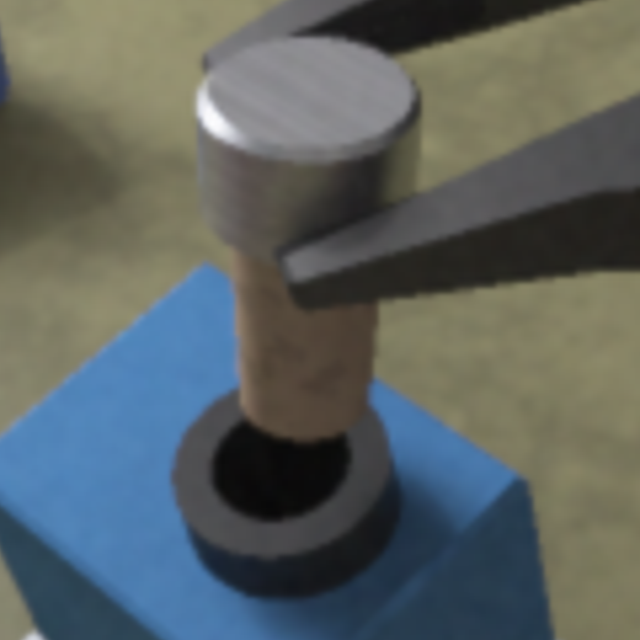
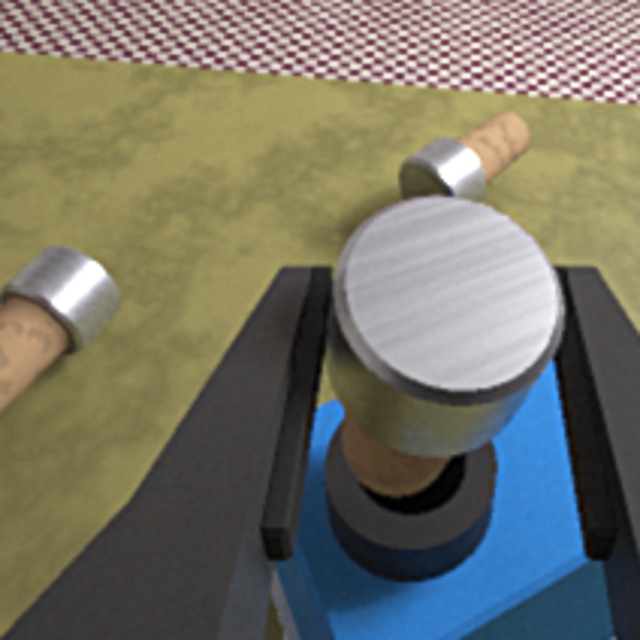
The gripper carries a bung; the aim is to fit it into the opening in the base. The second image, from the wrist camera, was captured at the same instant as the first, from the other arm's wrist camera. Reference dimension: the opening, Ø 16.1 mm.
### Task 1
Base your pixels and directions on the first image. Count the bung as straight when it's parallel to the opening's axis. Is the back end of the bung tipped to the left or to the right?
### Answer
right

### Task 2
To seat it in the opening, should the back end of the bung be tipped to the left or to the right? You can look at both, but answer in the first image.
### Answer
left

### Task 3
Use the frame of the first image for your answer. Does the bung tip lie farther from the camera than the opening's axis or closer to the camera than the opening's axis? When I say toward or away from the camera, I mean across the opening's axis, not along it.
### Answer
closer

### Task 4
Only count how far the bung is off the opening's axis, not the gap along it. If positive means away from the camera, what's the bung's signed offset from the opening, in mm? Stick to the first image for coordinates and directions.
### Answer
-1.8 mm

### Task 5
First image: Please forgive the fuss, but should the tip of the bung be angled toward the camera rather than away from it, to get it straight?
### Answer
No

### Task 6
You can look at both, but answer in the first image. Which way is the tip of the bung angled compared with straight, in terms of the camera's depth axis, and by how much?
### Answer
Toward the camera, 9°
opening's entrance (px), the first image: [280, 462]
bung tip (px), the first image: [305, 396]
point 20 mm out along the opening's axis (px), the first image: [247, 351]
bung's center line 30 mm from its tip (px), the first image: [308, 166]
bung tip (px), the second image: [395, 438]
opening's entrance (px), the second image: [411, 460]
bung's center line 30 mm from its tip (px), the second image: [436, 330]
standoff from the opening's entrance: 12.2 mm
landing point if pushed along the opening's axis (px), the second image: [395, 490]
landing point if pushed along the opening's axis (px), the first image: [323, 462]
